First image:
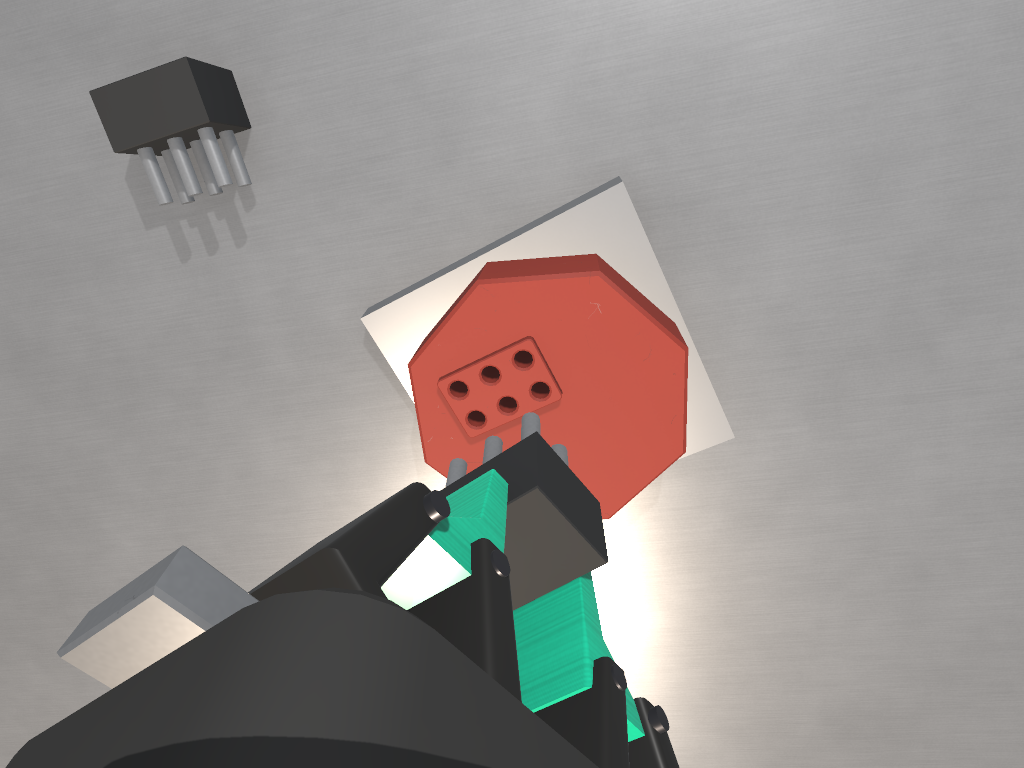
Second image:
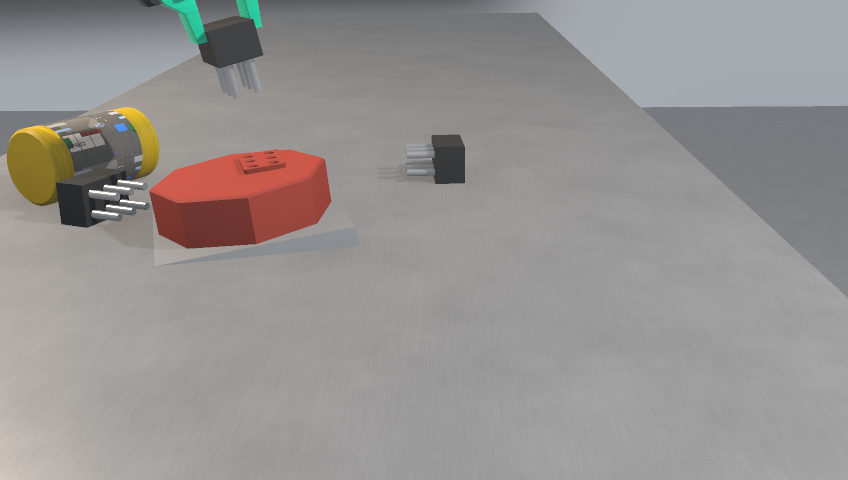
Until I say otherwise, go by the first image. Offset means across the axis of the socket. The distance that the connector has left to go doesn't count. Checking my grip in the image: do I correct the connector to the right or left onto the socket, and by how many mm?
Left, 6.6 mm

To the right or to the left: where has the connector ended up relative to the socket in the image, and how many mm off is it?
To the right, 6.6 mm

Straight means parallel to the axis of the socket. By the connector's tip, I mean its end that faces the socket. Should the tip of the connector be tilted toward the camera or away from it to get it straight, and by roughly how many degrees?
Away from the camera, 5°

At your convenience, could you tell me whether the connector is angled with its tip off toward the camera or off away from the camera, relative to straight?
Toward

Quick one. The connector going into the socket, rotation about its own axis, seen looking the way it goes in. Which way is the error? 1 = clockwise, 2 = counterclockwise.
2

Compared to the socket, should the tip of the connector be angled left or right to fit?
Right.

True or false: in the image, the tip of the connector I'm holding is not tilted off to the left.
False
